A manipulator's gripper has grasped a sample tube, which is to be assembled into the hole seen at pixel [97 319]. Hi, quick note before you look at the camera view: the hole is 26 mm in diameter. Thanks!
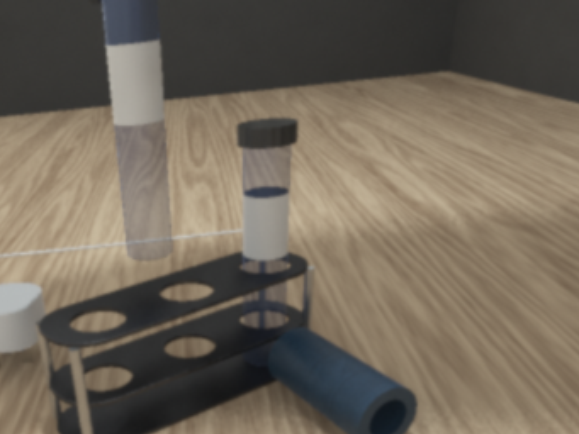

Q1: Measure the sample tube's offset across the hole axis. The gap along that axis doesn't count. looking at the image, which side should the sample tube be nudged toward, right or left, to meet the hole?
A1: left

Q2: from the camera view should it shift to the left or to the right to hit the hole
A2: to the left

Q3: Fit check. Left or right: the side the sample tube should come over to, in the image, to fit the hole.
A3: Left

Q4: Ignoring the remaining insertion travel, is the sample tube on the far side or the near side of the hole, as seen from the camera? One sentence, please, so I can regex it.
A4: It is on the far side.

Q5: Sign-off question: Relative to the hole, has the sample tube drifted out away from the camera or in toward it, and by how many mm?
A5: Out away from the camera, 35 mm

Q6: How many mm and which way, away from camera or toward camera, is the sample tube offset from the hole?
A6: 35 mm away from the camera.
